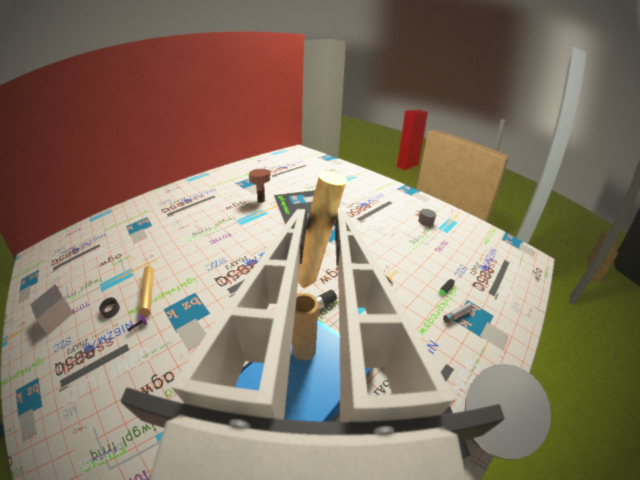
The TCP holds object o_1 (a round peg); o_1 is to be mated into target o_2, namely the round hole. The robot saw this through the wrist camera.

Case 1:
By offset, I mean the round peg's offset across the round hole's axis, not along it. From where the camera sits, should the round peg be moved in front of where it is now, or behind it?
in front
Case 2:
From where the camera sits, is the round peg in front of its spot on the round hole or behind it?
behind
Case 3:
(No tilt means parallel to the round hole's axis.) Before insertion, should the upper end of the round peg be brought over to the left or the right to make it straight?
left
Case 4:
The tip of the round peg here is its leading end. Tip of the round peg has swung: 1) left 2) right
1
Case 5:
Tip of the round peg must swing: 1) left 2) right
2
